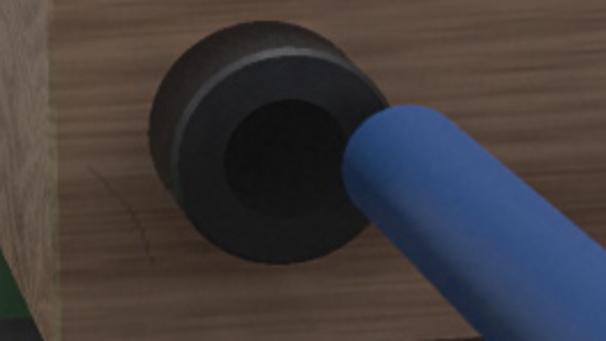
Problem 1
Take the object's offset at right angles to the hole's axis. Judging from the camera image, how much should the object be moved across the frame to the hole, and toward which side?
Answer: 7.0 mm toward the left
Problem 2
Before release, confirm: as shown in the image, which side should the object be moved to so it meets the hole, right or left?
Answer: Left
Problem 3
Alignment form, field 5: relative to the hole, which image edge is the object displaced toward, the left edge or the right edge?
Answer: Right edge
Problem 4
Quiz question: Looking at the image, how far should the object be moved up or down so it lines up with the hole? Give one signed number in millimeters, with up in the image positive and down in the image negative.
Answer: -0.8 mm
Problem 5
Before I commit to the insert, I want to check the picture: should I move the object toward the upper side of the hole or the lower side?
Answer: Move it toward the lower side in the picture.
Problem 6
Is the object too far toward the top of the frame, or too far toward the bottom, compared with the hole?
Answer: Too far toward the top
